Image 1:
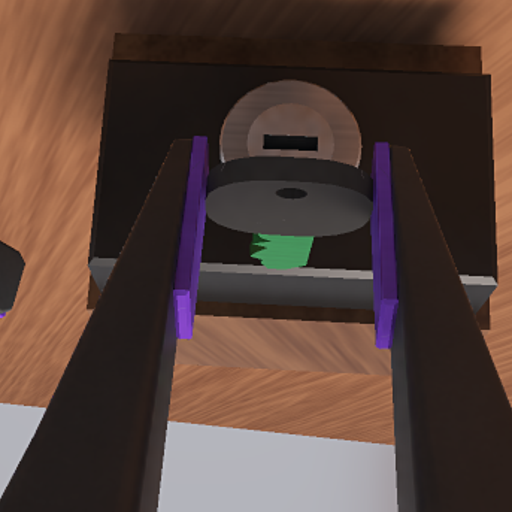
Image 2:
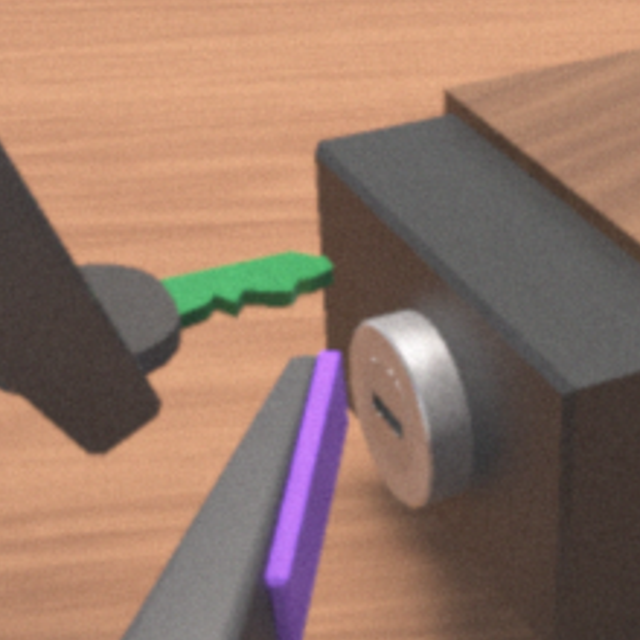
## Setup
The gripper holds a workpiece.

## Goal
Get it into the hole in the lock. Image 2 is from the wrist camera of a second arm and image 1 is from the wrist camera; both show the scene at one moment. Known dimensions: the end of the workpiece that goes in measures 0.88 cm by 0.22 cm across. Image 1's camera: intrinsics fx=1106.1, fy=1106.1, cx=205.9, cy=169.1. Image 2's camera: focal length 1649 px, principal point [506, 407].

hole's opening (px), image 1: [290, 142]
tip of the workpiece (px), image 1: [276, 262]
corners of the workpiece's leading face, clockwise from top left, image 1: [268, 255], [285, 256], [284, 269], [267, 268]
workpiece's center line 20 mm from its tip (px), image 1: [284, 222]
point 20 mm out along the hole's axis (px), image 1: [295, 92]
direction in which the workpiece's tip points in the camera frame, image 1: [0.01, 0.36, 0.93]
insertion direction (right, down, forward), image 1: [0.04, 0.36, 0.93]
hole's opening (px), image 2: [387, 415]
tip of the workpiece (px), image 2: [329, 270]
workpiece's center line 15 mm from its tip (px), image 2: [204, 298]
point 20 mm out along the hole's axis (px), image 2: [237, 458]
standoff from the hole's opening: 0.007 m
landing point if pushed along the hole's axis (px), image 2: [387, 256]
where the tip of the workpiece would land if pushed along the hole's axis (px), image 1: [275, 275]
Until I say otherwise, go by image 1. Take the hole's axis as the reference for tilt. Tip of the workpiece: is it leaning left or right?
Left.
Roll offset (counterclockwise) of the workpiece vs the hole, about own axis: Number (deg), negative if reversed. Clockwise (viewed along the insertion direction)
0.0
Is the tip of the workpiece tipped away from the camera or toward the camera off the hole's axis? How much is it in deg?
0.0°
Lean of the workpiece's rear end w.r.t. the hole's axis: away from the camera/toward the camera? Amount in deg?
0.0°
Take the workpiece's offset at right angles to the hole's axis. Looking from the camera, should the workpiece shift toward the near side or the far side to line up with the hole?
Far side
